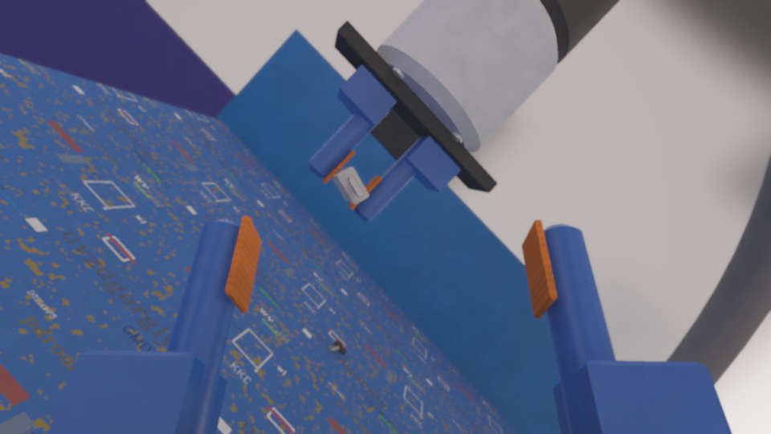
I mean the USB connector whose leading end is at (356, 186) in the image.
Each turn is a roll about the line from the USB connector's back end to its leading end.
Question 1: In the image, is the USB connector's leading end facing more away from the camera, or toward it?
toward
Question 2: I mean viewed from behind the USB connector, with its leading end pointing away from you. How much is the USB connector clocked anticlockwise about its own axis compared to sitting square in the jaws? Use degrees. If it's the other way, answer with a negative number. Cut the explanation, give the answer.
15
